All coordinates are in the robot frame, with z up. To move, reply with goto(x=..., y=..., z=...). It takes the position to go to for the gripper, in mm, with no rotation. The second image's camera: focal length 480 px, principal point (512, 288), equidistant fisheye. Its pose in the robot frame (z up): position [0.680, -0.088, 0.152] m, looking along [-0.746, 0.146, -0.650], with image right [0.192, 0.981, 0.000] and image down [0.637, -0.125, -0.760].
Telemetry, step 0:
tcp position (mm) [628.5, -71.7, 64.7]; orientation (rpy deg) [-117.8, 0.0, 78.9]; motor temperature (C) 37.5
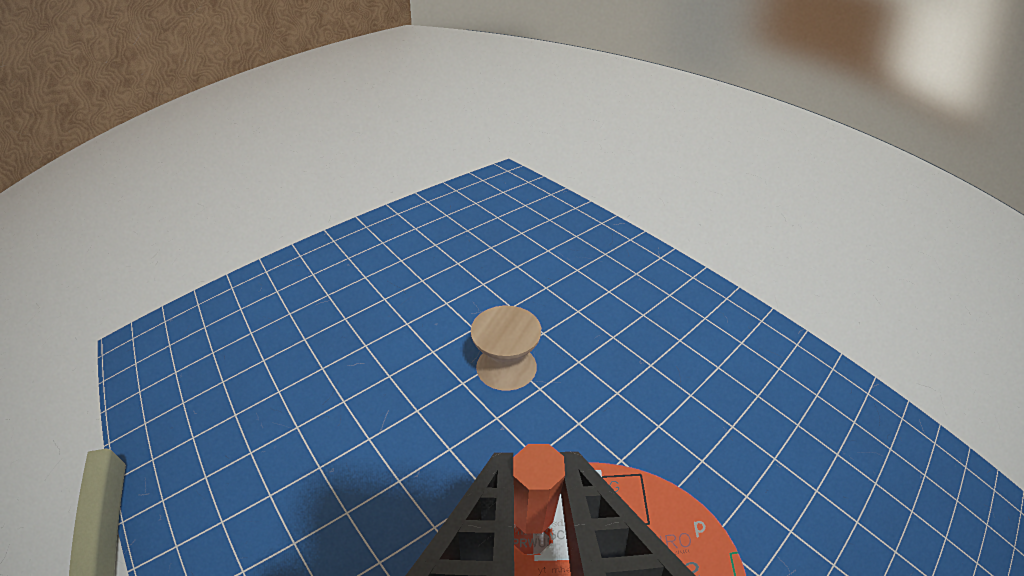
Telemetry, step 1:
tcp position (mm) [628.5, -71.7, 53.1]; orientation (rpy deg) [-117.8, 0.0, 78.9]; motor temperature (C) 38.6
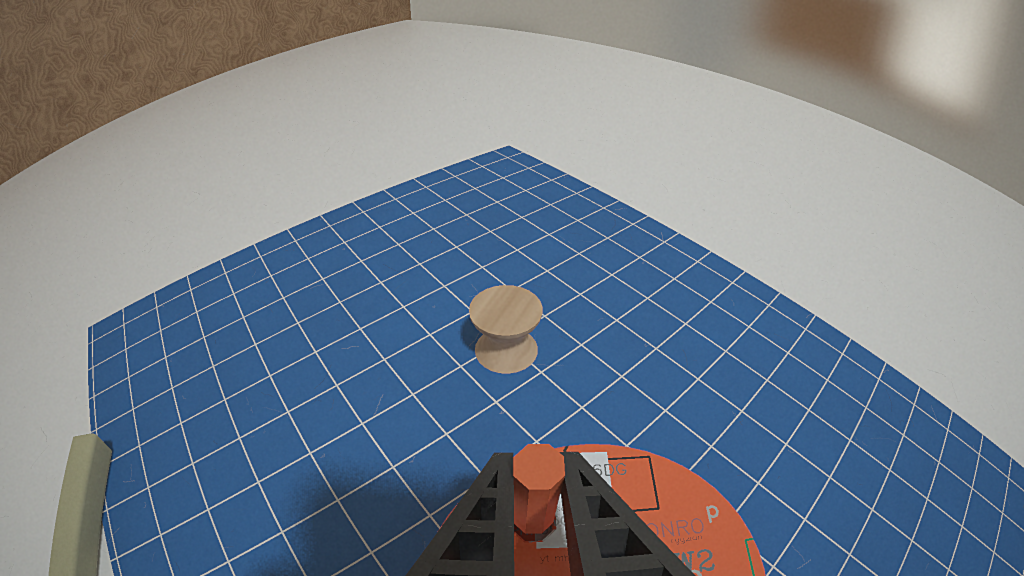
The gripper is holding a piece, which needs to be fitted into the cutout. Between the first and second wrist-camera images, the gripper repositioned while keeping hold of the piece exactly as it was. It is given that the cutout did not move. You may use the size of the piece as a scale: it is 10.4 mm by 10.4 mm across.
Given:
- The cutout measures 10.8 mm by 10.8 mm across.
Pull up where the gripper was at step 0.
[628.5, -71.7, 64.7]
